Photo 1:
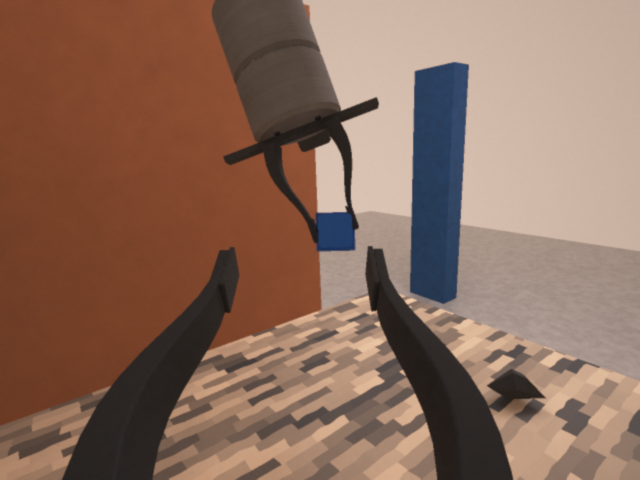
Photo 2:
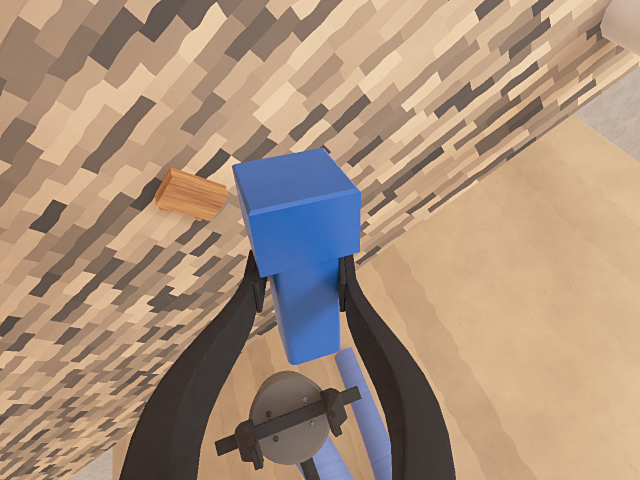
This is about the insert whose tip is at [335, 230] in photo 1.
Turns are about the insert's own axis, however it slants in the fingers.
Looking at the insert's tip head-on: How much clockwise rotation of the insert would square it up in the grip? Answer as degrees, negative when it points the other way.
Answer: -18

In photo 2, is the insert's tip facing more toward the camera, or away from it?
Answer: Away
